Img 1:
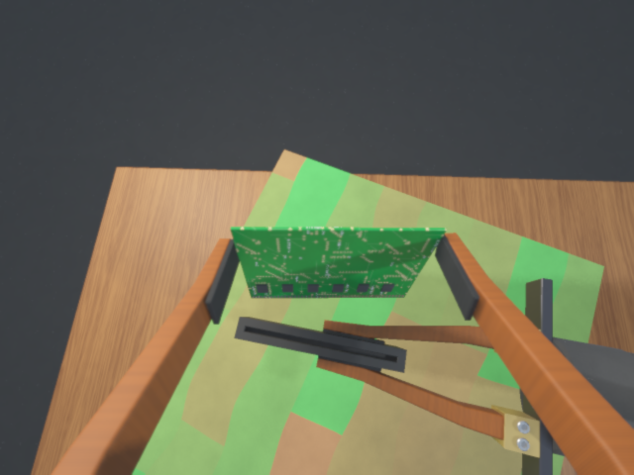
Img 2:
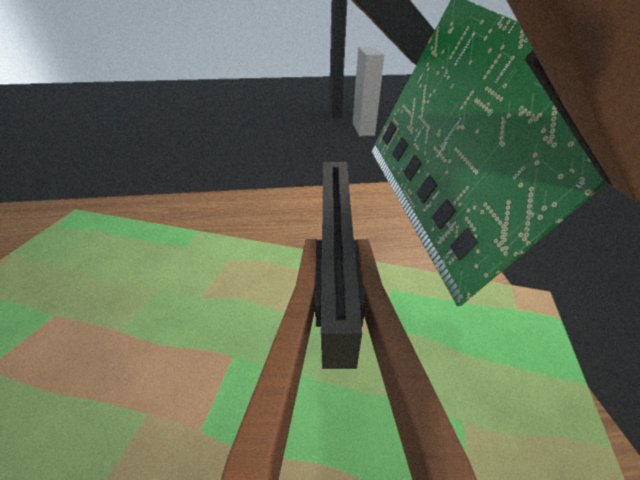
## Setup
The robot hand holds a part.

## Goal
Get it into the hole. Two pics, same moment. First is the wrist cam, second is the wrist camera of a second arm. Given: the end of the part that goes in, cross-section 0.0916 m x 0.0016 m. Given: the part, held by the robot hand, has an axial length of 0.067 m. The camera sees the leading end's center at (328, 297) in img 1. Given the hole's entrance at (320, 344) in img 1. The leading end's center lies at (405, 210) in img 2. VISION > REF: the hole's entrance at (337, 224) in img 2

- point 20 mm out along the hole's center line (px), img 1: (320, 347)
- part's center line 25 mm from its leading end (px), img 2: (441, 159)
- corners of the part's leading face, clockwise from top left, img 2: (372, 153), (375, 154), (456, 300), (453, 300)
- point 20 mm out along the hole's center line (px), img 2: (338, 185)
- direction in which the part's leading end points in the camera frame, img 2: [-0.35, 0.68, 0.64]
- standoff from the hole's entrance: 7.2 mm
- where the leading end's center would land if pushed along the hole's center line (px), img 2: (402, 223)
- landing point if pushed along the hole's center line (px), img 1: (328, 297)
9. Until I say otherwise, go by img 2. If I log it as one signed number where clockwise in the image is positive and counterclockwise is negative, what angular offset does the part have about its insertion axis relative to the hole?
-12°
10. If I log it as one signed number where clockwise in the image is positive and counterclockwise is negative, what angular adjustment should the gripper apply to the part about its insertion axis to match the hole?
12°
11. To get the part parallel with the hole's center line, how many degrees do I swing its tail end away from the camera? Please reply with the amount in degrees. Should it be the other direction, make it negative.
-5
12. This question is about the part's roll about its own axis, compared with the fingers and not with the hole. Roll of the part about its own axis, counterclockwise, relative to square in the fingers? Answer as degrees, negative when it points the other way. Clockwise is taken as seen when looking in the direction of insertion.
1
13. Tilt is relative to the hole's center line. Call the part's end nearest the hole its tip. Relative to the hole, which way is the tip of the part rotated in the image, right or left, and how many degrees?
Left, 21 degrees
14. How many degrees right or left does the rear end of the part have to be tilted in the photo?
21° left.
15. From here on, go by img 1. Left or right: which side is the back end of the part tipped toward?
Right
